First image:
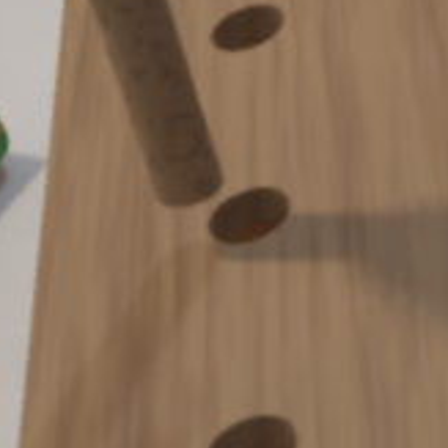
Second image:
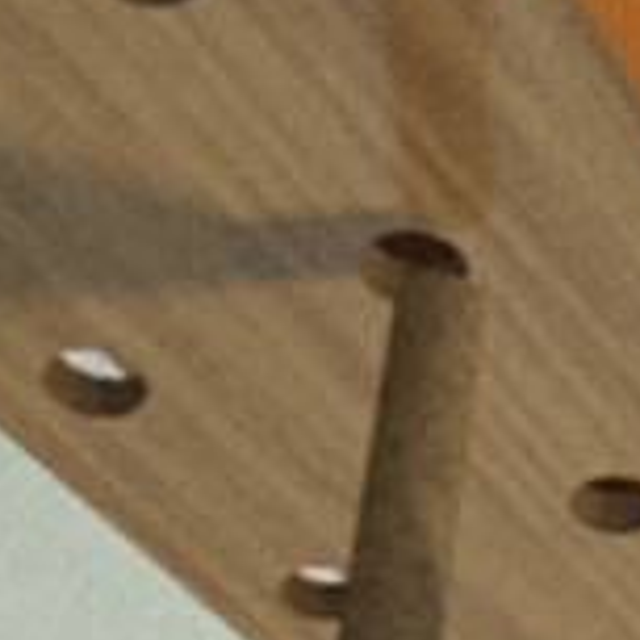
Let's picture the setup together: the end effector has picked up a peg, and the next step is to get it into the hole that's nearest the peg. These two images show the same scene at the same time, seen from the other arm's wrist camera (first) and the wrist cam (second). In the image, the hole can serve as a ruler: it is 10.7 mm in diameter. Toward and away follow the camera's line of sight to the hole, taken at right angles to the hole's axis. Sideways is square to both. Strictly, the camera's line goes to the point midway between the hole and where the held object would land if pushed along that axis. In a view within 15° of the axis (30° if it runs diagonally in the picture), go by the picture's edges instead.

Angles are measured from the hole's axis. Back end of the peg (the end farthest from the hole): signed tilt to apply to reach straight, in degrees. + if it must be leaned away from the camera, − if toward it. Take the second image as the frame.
-6°
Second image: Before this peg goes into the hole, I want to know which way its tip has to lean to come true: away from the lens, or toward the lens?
Away from the lens
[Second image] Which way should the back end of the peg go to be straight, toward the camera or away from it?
Toward the camera, by 6°.
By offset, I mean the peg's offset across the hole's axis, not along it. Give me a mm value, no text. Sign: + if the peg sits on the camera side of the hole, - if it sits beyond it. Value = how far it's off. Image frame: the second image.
4
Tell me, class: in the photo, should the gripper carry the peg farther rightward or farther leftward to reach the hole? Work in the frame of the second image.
It should carry it farther leftward.
